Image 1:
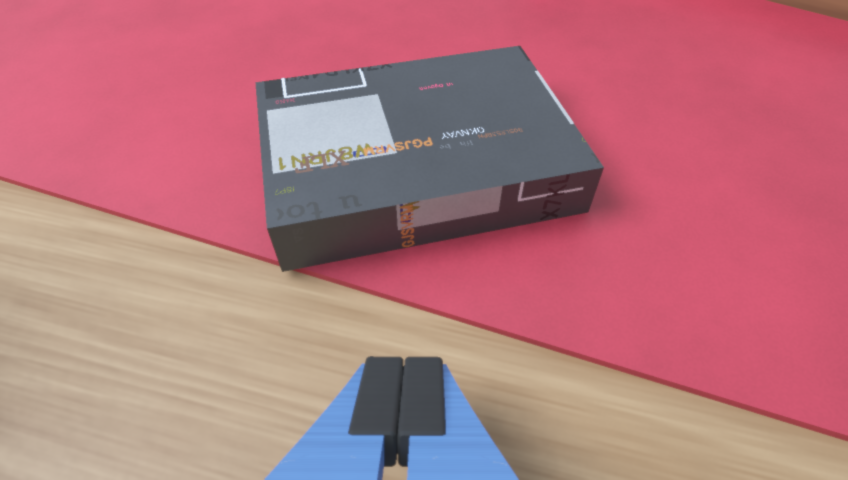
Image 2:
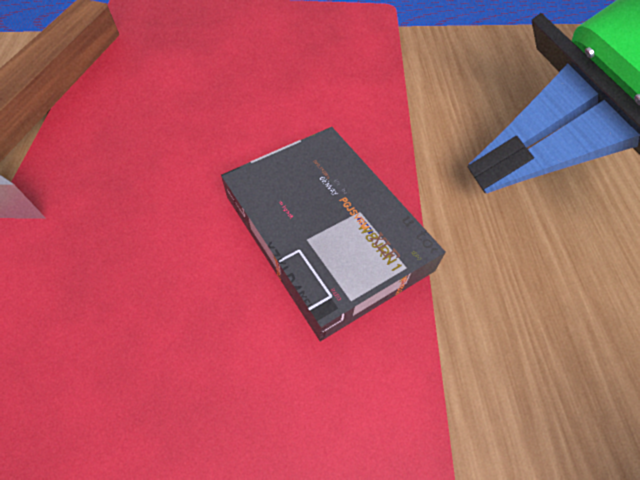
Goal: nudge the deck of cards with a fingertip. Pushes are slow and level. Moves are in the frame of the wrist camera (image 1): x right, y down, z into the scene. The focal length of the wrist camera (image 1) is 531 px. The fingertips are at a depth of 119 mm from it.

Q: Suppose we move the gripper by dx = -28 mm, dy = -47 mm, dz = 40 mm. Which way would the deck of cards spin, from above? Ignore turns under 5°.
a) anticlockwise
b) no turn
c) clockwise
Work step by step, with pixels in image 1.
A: The push goes from (404, 370) to (315, 179).
In image 1, it goes mostly up.
The center of mass is at (415, 144). Projected to the push's height, it's at (415, 131).
The push's line passes left of the center of mass.
Pushing up, left of the center of mass, turns it clockwise.
Answer: c

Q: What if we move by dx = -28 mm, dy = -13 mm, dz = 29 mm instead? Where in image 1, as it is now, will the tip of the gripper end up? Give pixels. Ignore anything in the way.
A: (307, 297)
